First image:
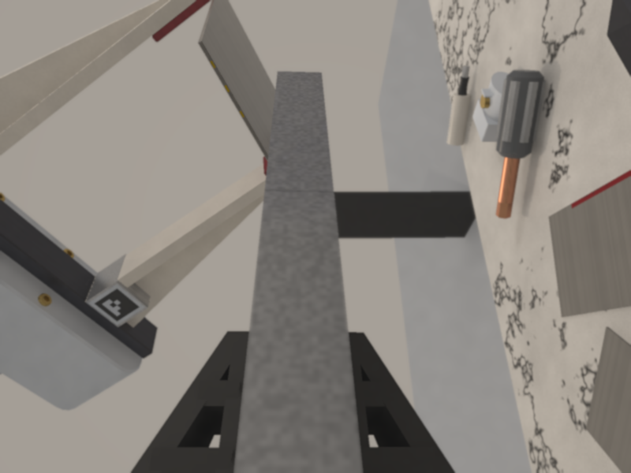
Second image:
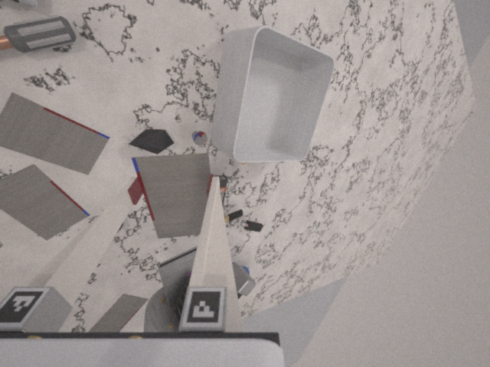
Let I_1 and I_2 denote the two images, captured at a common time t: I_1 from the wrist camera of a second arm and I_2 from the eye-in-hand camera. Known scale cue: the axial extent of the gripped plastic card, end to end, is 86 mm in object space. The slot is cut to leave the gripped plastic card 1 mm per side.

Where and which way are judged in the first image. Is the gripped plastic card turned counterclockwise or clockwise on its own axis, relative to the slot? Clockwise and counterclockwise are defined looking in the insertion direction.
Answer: Clockwise
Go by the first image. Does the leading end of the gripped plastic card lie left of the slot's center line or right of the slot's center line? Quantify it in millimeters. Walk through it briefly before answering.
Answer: Tip at [263, 150], slot at [296, 229]
Gap along the axis ≈ 29.3 mm
Pushed straight in, it lands at [254, 222]
Its miss has a component of 43.0 px left
Scale that way ≈ 5.38 px/mm
Offset = 43.0 / 5.38 = 8.0 mm
Answer: 8.0 mm left
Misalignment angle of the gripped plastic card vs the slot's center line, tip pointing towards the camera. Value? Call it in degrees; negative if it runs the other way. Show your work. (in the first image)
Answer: Tip at [263, 150]
50 mm back along its center line: [258, 85]
If it were straight, that would be at [272, 77]
The difference has a component of 9.0 px farther from the camera
At about 3.15 px/mm, that's 9.0 / 3.15 = 2.9 mm
Its back end leans asin(2.9 / 50) = 3° that way, so its tip points closer to the camera
Answer: 3
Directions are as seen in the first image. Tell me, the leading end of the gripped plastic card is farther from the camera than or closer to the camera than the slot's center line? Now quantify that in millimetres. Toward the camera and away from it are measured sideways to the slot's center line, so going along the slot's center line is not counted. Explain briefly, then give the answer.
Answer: The first image: tip at [263, 150], slot at [296, 229]
The second image: tip at [187, 235], slot at [187, 252]
Let g be the gap along the axis, d the offset away from the first image's camera, and s the offset to the right in the first image
s ≈ -8.0 mm
In the first image it looks 18.2 mm out along the axis: 0.58 g - 0.81 d - 0.06 s = 18.2
In the second image it looks 3.4 mm across the axis (right is positive): -0.95 d - 0.32 s = 3.4
Solving: g = 29.3 mm, d = -0.9 mm
Answer: 0.9 mm closer
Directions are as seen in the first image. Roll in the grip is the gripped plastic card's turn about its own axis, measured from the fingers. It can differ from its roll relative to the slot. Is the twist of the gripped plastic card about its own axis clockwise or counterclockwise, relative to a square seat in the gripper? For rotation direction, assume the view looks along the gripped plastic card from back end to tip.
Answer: Counterclockwise
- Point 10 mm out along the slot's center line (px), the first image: [297, 201]
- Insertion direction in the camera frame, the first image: [0.02, 0.59, -0.81]
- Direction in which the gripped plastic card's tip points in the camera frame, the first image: [0.11, 0.55, -0.83]
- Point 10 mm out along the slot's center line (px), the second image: [185, 245]
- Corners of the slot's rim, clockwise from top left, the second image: [159, 264], [210, 240], [211, 242], [160, 266]
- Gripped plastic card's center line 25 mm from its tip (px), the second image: [183, 216]
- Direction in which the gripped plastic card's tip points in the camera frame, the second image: [-0.01, 0.81, 0.58]
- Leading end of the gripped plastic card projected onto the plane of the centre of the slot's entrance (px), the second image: [191, 257]
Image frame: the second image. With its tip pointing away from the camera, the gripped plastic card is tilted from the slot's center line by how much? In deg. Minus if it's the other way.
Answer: 6
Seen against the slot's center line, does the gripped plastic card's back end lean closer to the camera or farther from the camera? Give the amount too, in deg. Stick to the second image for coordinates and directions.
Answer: 6 degrees closer
